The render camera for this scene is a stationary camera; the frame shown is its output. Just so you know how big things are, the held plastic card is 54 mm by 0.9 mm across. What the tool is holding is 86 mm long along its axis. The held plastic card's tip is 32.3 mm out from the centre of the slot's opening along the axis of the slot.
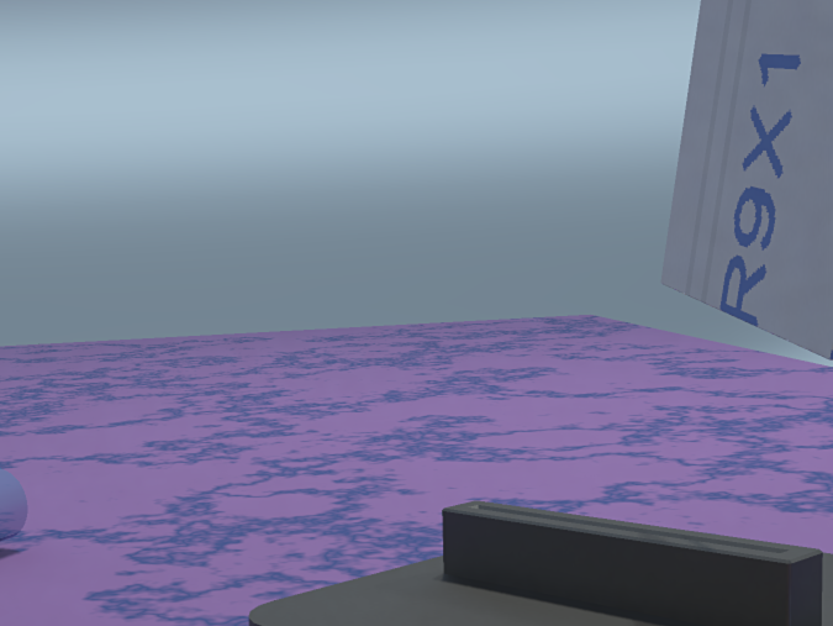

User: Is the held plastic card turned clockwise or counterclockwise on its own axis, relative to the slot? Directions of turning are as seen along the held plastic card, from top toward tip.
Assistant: Clockwise

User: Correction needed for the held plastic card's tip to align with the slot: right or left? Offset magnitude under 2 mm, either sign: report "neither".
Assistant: Left

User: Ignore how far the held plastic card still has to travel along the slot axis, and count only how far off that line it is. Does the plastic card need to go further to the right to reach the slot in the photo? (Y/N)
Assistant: N

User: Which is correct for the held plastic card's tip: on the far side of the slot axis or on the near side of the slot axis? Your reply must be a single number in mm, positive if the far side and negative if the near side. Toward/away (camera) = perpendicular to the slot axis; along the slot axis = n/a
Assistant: -12.2

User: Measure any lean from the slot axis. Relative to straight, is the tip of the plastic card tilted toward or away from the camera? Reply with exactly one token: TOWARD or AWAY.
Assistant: AWAY

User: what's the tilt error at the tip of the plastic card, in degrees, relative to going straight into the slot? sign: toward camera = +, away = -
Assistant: -5.5°
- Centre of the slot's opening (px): [613, 526]
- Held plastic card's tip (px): [737, 317]
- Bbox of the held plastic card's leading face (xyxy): [663, 285, 831, 358]
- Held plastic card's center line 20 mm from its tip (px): [760, 169]
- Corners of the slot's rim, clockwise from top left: [478, 507], [483, 506], [776, 549], [771, 550]
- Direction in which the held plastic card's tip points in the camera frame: [-0.04, 0.95, 0.29]
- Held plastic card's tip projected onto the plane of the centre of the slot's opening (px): [735, 546]
